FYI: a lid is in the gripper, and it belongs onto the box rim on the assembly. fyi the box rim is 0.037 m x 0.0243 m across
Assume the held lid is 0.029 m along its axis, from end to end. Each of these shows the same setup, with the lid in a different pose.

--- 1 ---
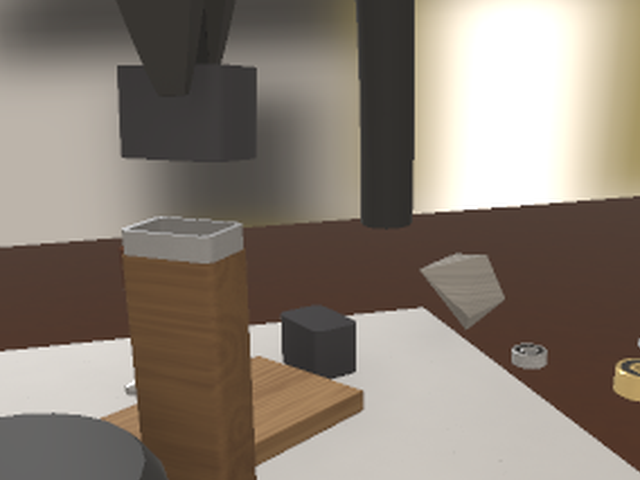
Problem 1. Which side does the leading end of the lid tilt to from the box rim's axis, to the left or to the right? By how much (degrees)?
left, 3°
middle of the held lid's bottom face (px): [189, 158]
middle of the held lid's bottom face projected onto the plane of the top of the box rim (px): [193, 222]
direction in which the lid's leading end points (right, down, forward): [-0.01, 0.96, 0.29]

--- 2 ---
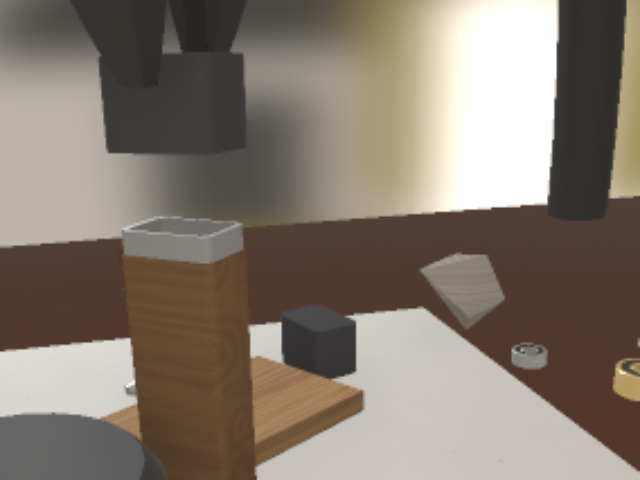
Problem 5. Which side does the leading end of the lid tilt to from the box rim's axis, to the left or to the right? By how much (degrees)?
0°
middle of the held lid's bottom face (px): [177, 150]
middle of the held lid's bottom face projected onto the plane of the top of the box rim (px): [183, 228]
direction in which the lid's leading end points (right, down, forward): [0.03, 0.95, 0.31]

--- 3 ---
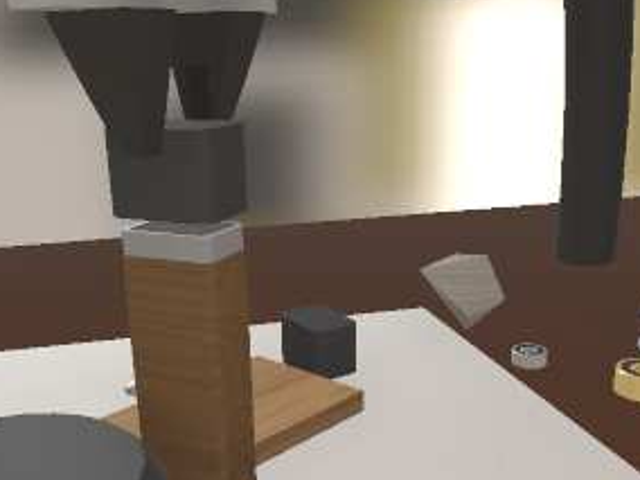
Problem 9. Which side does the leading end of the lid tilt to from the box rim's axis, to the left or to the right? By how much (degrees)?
0°
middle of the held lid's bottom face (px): [181, 213]
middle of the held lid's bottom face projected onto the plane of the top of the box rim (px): [182, 226]
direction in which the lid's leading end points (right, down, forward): [0.03, 0.94, 0.35]

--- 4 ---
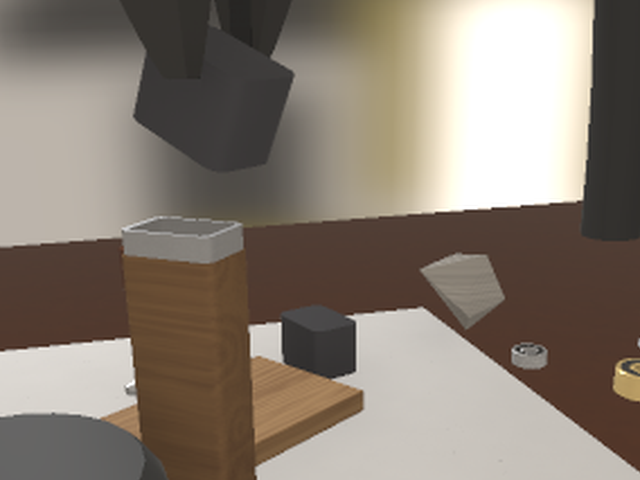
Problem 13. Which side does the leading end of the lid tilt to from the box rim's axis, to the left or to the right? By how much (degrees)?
left, 17°
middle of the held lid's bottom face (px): [200, 139]
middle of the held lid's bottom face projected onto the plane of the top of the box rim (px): [206, 228]
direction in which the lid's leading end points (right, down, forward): [-0.28, 0.78, 0.56]

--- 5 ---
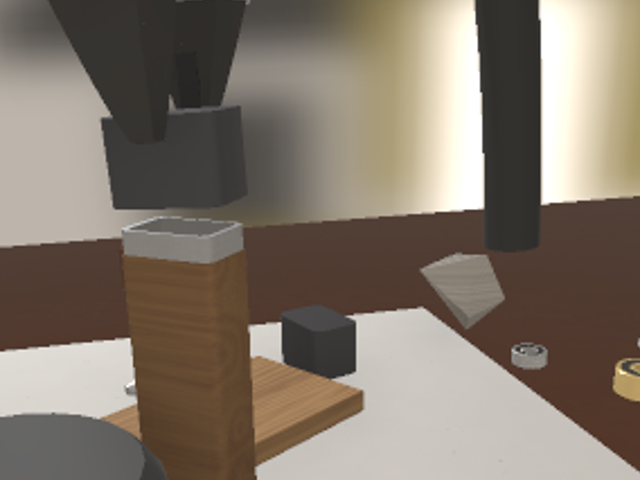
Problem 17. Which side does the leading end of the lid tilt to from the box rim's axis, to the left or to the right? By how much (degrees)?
right, 2°
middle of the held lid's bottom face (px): [181, 201]
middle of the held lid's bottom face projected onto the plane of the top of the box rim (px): [183, 226]
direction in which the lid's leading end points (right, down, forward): [0.08, 0.94, 0.33]

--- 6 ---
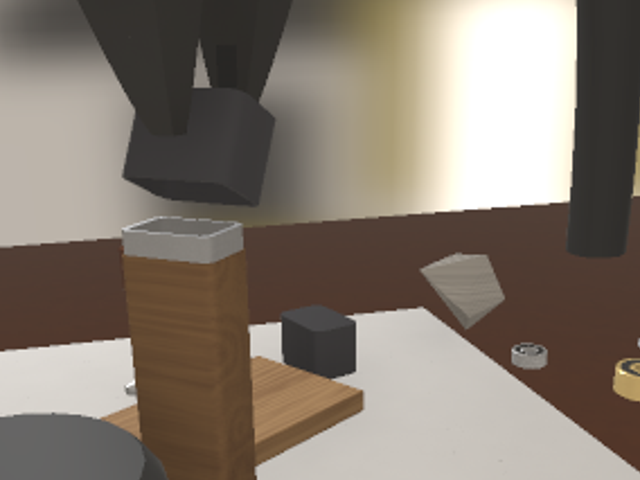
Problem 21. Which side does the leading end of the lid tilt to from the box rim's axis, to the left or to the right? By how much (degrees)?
left, 15°
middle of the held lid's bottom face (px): [190, 191]
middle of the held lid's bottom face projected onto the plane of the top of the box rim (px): [193, 230]
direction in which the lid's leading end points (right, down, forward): [-0.19, 0.98, -0.05]

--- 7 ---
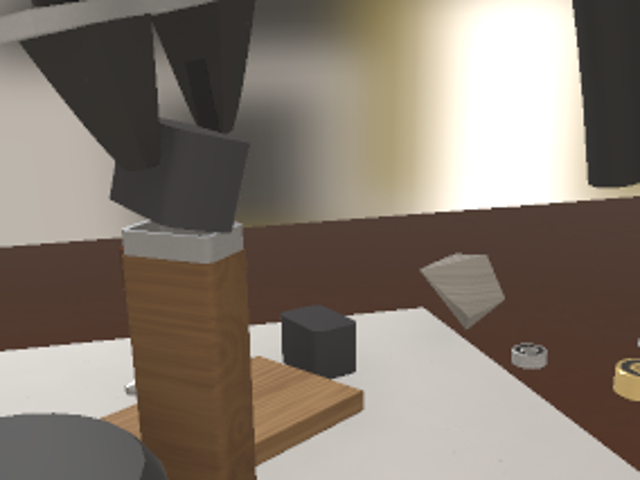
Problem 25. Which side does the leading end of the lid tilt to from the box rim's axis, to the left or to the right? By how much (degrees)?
left, 15°
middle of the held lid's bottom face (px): [169, 215]
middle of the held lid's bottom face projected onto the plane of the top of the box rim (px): [170, 230]
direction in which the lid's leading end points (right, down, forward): [-0.22, 0.93, 0.28]
